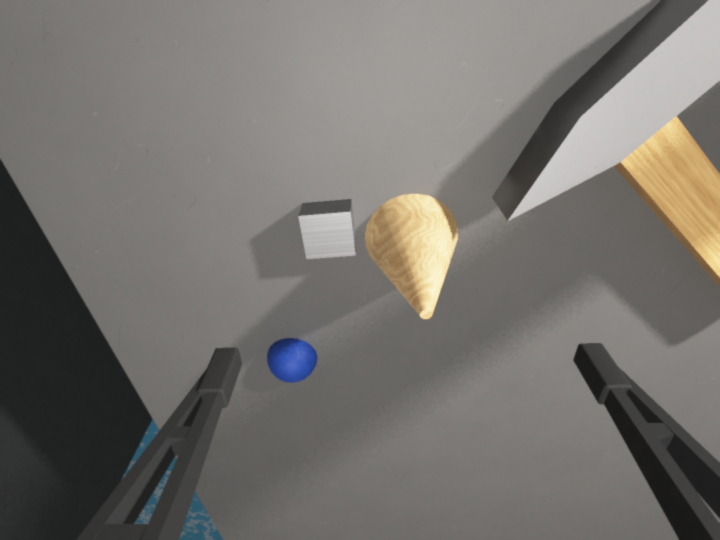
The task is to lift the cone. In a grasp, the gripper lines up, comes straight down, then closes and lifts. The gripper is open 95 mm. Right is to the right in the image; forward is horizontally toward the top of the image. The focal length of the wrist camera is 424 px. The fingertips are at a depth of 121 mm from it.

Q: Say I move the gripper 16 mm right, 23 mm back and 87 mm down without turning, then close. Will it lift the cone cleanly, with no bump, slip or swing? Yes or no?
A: No

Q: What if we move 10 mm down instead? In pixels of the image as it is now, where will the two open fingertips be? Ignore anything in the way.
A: [249, 331] and [560, 327]

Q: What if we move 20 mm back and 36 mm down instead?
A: [272, 326] and [520, 323]
